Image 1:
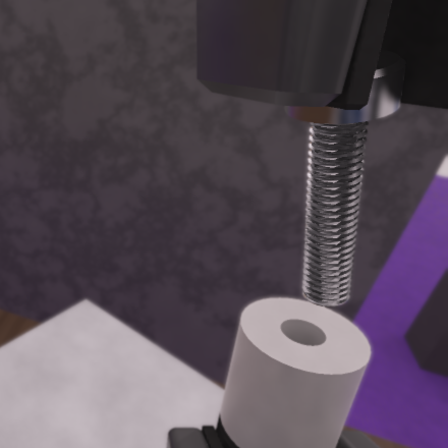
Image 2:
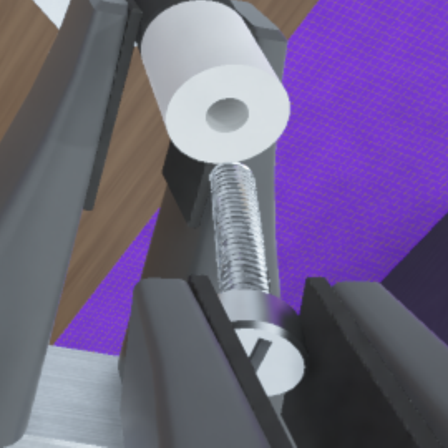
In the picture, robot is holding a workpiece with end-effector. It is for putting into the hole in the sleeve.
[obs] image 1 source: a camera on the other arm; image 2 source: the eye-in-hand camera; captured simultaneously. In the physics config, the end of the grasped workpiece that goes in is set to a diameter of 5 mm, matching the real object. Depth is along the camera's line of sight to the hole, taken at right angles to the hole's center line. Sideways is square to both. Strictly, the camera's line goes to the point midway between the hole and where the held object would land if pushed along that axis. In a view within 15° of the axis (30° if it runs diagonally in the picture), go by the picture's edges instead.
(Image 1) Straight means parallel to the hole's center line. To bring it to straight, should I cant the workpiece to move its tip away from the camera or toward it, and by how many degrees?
Tip toward the camera, 7.7°
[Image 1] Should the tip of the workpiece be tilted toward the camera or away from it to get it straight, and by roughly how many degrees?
Toward the camera, 7.7°
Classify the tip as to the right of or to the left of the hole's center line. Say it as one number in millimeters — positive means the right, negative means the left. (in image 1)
1.1
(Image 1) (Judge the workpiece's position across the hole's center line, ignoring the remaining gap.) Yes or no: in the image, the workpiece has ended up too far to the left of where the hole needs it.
No
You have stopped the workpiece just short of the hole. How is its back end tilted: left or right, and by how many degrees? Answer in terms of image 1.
Left, 9.0°
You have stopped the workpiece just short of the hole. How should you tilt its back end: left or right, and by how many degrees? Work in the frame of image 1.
Right, 9.0°
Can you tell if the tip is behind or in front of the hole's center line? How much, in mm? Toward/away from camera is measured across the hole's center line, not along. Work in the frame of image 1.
3.2 mm in front
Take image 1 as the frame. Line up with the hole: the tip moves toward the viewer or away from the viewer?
away
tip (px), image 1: (325, 294)
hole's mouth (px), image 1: (303, 332)
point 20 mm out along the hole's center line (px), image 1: (346, 188)
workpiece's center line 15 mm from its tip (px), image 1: (334, 177)
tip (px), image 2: (231, 177)
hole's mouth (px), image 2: (227, 115)
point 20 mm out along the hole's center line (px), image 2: (281, 229)
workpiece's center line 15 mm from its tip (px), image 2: (242, 269)
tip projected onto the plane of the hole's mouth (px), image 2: (213, 135)
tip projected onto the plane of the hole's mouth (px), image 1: (308, 349)
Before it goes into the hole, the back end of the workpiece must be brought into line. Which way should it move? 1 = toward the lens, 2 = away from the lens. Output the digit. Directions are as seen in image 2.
2
